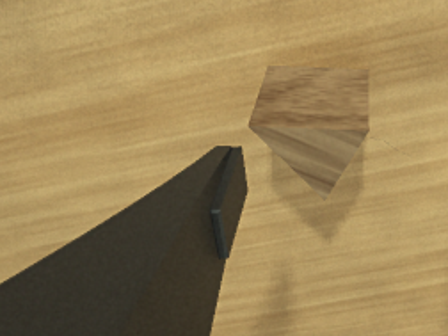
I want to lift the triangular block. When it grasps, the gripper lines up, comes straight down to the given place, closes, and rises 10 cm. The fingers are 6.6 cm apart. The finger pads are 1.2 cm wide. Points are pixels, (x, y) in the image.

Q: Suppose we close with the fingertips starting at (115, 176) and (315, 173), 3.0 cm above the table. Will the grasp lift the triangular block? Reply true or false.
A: false
